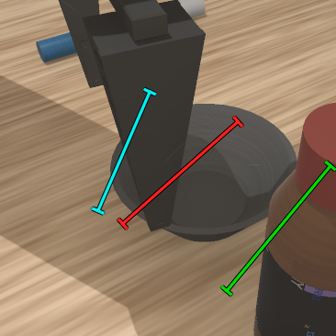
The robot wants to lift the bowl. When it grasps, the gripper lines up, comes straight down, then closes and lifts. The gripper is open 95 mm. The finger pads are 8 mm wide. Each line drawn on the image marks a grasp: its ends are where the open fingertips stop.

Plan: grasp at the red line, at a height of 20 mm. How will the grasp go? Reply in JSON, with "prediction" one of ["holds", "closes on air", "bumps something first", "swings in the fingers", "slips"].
{"prediction": "holds"}
